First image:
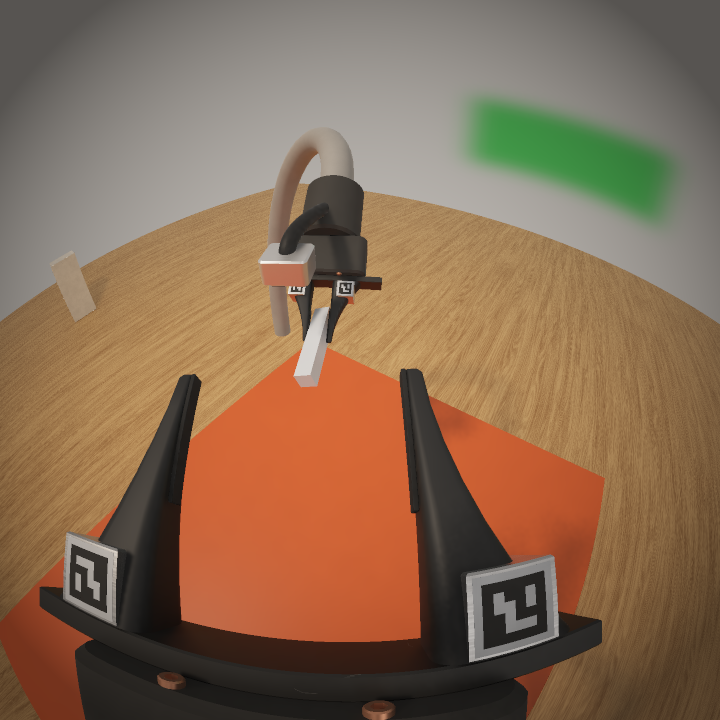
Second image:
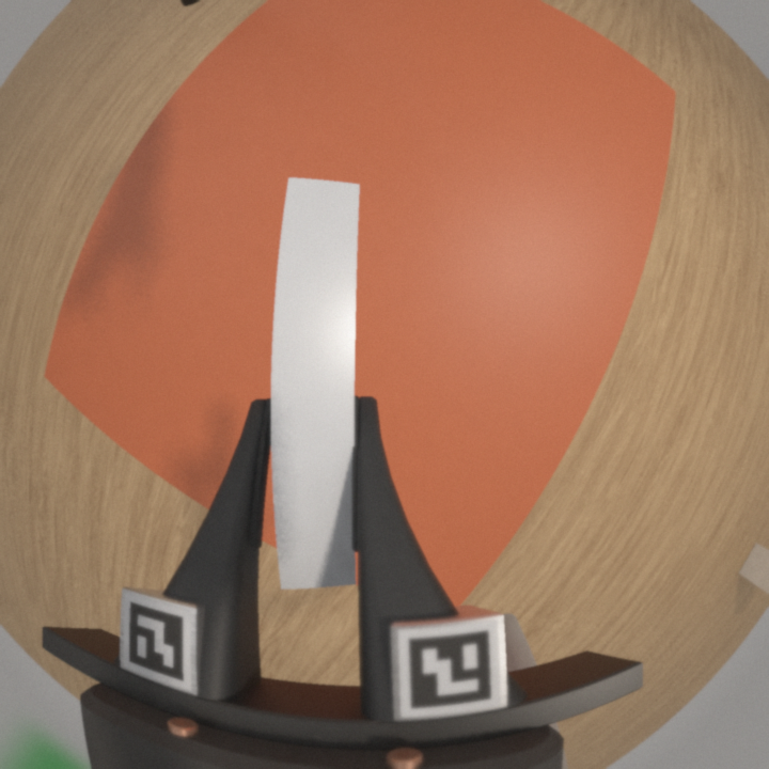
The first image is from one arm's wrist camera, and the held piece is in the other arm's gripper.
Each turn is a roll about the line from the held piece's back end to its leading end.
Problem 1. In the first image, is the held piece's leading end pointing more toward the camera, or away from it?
Toward
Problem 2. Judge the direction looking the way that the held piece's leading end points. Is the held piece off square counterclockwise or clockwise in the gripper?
Clockwise
